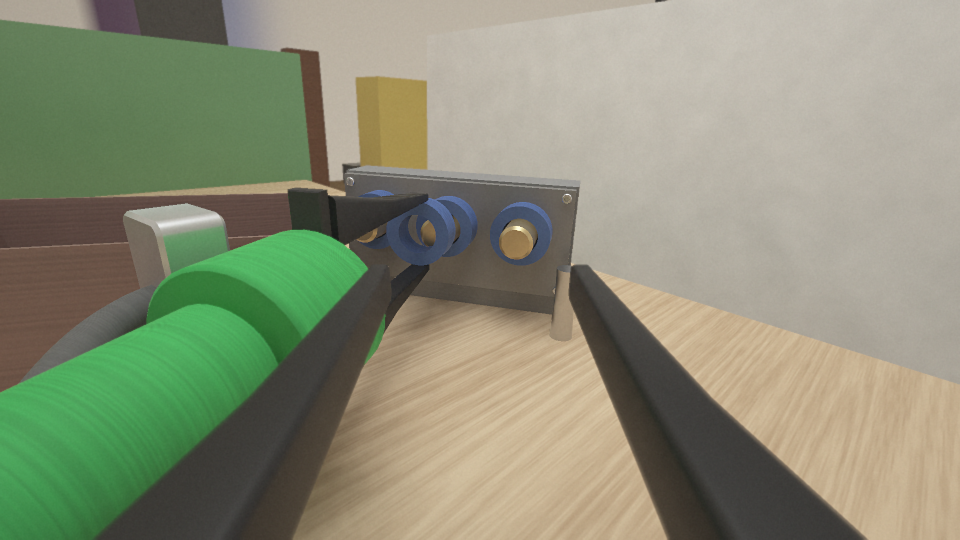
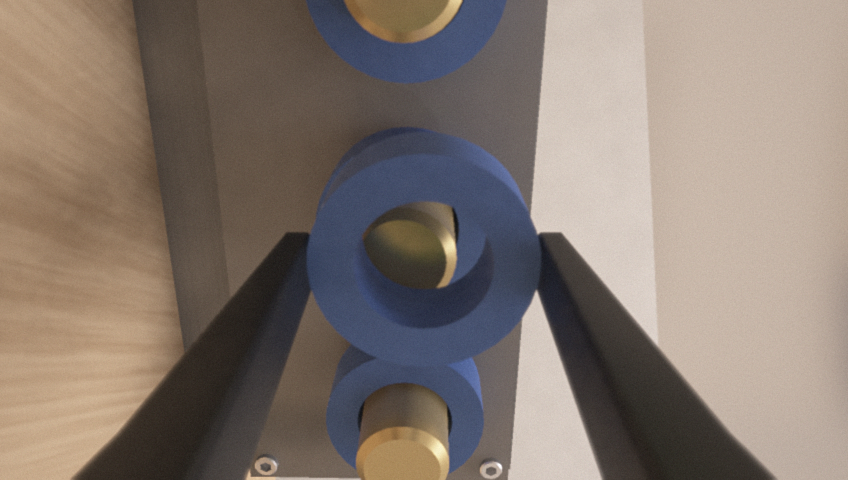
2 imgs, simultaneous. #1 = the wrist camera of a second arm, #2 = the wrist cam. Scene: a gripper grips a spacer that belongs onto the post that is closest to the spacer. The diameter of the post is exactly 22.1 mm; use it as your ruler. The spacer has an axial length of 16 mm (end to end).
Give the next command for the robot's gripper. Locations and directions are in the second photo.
Shift the spacer 4.0 mm left and 6.7 mm to the far side. Then push it straight on.
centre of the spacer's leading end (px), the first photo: [425, 228]
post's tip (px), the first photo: [435, 235]
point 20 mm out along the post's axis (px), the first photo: [424, 243]
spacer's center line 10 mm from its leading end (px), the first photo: [420, 231]
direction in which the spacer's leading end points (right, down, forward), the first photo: [0.23, -0.32, 0.92]
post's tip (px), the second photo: [402, 262]
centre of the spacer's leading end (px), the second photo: [423, 233]
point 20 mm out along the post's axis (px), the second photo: [397, 309]
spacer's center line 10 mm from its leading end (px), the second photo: [423, 254]
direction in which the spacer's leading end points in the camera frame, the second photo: [0.00, -0.39, 0.92]
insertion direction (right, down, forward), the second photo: [0.01, -0.38, 0.93]
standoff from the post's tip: 0.4 mm
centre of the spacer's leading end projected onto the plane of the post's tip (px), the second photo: [424, 232]
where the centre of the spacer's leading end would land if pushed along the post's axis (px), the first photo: [425, 228]
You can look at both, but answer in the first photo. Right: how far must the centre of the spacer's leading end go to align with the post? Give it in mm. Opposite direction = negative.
6.3
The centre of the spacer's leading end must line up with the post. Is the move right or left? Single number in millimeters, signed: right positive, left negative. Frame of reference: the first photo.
6.3
